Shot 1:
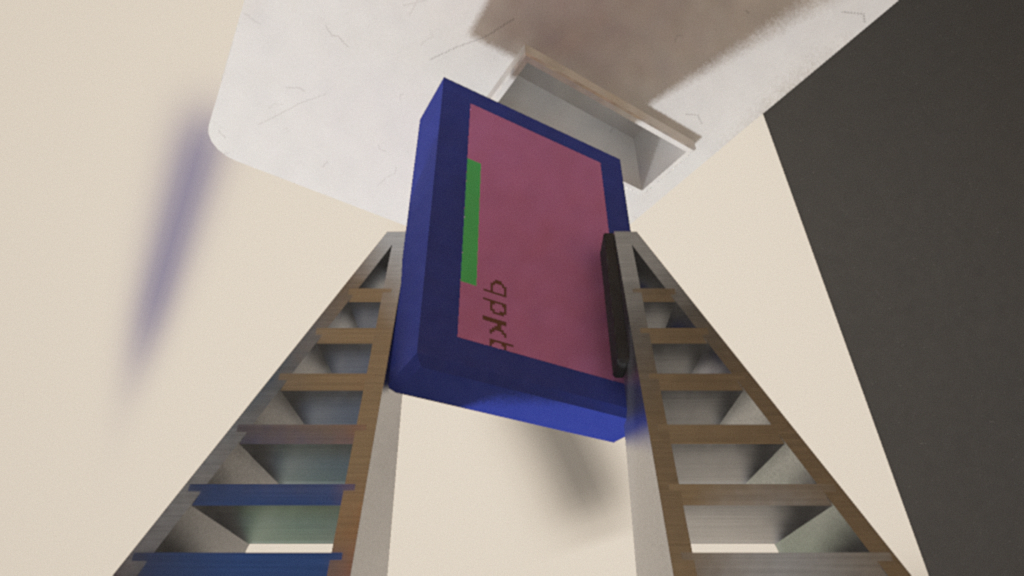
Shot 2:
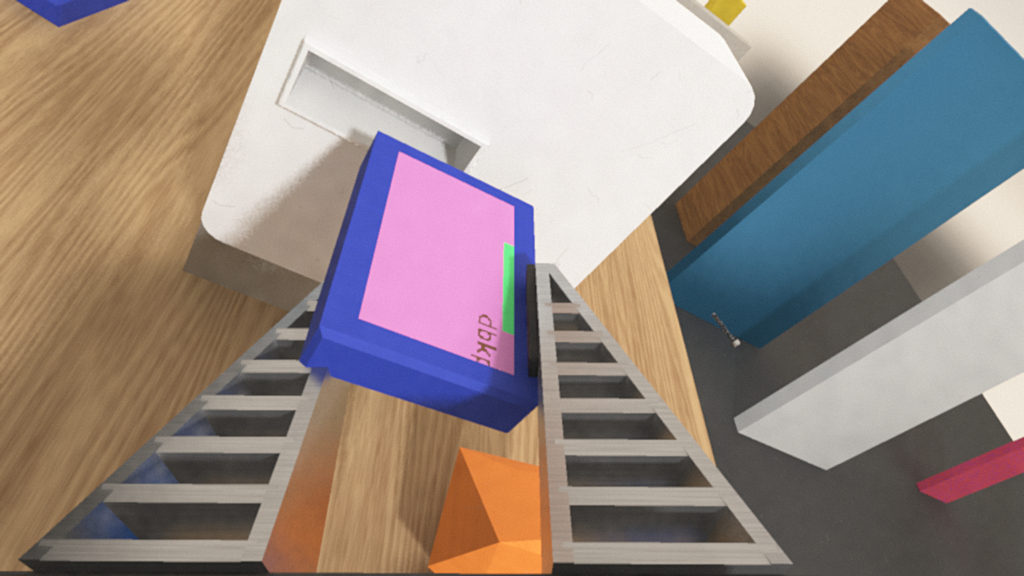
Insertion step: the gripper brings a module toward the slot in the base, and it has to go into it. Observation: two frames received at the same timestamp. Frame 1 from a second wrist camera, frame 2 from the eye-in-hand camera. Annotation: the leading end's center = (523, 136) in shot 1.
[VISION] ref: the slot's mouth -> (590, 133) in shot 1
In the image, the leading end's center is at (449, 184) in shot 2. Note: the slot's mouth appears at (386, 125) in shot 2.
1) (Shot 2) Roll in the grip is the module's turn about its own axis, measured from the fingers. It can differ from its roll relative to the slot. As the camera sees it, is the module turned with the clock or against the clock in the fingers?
with
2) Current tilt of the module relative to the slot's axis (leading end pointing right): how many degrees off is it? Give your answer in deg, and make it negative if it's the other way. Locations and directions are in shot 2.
0.1
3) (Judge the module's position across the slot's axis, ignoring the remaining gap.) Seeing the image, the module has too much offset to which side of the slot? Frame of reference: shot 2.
The right
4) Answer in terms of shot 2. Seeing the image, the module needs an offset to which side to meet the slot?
The left
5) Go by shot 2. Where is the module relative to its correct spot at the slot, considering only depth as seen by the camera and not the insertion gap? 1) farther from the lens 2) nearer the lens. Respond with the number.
1
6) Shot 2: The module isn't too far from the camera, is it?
Yes, it is.
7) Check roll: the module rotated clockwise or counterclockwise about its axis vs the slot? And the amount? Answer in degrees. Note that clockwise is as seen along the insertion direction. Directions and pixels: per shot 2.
Counterclockwise, 2.5 degrees
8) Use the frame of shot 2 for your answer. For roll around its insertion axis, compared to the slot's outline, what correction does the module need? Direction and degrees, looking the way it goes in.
Clockwise 2.5°
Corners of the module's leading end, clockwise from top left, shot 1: (447, 80), (611, 156), (587, 183), (428, 113)
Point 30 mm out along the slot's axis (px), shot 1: (602, 240)
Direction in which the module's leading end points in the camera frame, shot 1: [0.00, -0.82, 0.58]
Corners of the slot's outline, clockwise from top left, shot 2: (308, 49), (481, 146), (451, 188), (285, 103)
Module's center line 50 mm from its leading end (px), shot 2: (427, 354)
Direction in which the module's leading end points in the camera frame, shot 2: [0.00, -0.70, 0.71]
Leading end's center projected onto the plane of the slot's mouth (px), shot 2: (452, 158)
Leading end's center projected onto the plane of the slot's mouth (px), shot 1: (522, 100)
